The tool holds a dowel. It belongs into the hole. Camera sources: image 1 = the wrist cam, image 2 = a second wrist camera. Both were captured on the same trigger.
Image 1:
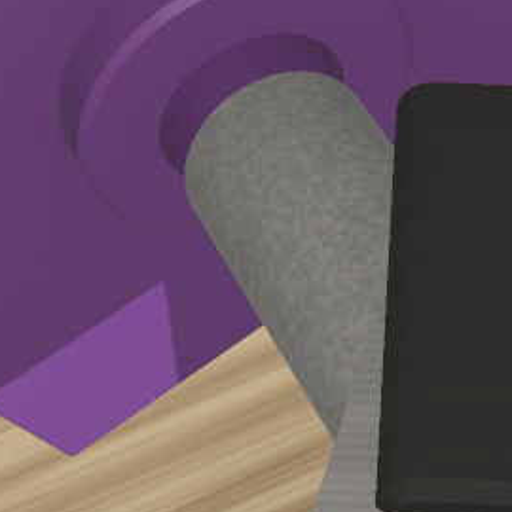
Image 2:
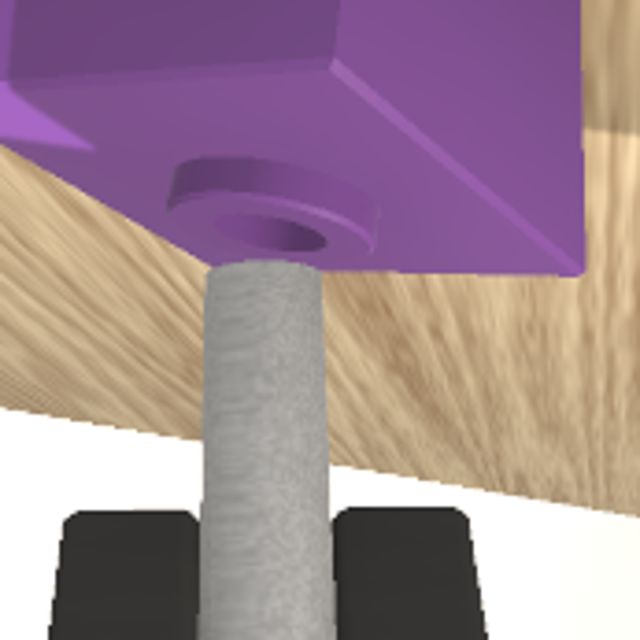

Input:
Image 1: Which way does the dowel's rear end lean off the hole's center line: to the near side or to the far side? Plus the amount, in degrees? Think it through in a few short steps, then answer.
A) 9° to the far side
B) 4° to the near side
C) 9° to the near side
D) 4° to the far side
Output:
Tip at (277, 156)
10 mm back along its center line: (366, 288)
If it were straight, that would be at (365, 314)
The difference has a component of 19.6 px to the near side
At about 12.38 px/mm, that's 19.6 / 12.38 = 1.6 mm
Its rear end leans asin(1.6 / 10) = 9° that way, so its tip points to the far side
Final answer: C
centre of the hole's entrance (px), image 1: (252, 110)
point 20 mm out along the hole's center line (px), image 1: (434, 434)
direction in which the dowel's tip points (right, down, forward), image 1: [-0.43, -0.67, 0.61]
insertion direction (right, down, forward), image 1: [-0.42, -0.77, 0.47]
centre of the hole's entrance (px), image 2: (269, 233)
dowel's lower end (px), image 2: (263, 276)
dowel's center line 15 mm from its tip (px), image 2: (265, 518)
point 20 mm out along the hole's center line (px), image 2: (225, 550)
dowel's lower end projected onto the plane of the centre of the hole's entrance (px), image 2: (269, 233)
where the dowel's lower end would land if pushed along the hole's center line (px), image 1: (252, 111)

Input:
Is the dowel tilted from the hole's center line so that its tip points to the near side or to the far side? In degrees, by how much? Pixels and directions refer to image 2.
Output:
far side, 1°

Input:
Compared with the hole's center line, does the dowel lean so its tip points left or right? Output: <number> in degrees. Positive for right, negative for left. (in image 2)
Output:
-10

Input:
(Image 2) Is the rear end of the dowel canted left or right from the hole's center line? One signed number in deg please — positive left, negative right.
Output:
-10
